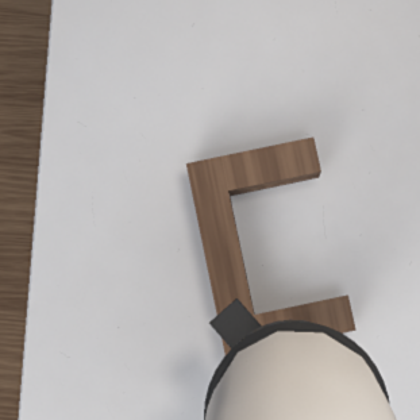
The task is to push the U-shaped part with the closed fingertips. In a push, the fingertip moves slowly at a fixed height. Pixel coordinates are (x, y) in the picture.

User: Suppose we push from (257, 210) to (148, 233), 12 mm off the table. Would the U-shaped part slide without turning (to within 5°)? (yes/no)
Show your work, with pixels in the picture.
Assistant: In the picture, it goes mostly left.
The center of mass is at (255, 250).
The push's line passes above the center of mass.
Pushing left, above the center of mass, turns it counterclockwise.
Answer: no
